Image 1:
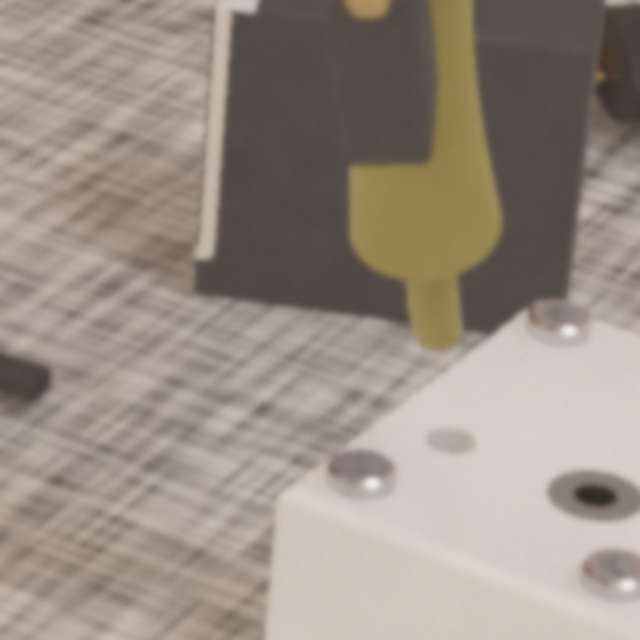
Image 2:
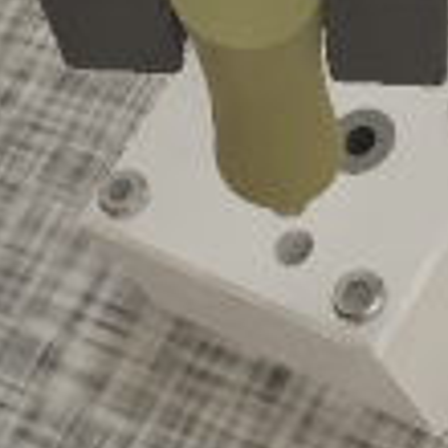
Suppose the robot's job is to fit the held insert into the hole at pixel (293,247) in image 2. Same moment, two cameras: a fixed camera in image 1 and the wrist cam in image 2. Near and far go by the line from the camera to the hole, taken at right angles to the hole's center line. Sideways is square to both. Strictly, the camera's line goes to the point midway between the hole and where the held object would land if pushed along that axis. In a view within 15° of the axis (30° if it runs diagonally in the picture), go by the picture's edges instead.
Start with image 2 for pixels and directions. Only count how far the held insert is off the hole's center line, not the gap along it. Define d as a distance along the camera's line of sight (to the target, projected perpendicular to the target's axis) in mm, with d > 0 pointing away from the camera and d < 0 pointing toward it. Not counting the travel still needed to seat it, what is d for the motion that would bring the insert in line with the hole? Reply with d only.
5
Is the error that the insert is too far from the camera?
No
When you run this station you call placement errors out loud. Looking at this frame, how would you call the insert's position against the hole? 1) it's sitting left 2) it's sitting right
2
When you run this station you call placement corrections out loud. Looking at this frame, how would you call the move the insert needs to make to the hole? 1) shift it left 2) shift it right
1
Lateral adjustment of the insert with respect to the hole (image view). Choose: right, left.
Left
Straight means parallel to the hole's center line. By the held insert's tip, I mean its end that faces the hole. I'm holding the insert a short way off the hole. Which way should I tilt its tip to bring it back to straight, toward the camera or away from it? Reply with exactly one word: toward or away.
toward
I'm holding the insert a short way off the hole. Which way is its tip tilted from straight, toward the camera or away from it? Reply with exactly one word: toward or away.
away
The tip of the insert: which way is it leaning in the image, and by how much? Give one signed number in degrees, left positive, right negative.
9.6°
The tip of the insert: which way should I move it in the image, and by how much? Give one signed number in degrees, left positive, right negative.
-9.6°
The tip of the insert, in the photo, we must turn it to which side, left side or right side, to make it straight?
right
